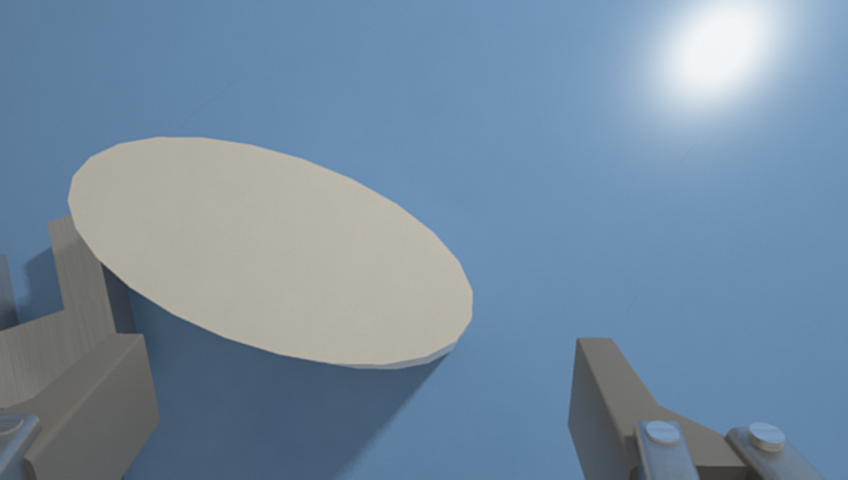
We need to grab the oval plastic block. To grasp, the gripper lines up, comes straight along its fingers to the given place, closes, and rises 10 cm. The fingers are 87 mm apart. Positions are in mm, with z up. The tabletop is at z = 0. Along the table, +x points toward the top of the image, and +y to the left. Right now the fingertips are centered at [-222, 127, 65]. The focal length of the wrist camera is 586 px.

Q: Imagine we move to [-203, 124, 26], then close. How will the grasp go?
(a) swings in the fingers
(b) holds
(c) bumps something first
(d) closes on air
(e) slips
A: c

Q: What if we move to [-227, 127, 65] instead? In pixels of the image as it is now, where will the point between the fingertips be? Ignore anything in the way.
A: [359, 409]

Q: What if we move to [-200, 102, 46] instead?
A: [472, 290]

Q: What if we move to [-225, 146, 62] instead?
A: [273, 394]

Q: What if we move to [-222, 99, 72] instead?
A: [501, 381]
